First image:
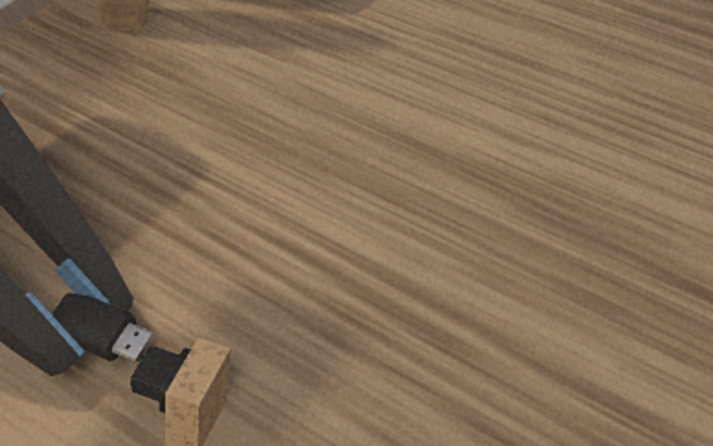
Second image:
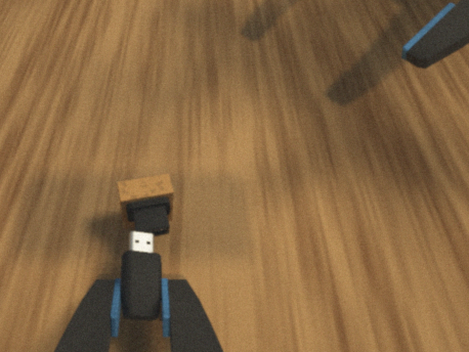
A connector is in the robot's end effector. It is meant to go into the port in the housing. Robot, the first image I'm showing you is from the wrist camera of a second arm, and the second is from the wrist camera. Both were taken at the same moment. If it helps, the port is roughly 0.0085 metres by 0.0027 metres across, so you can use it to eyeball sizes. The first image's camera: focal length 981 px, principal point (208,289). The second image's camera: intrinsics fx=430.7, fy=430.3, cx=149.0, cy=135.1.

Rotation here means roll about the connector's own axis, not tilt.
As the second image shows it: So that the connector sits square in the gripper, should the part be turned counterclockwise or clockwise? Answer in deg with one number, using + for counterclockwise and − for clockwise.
+19
